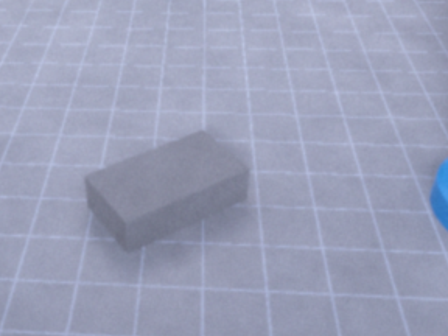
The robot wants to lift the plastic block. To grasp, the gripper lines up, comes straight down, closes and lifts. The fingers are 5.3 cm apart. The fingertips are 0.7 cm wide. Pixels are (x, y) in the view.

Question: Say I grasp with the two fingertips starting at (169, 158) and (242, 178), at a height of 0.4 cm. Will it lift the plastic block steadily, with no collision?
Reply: No.
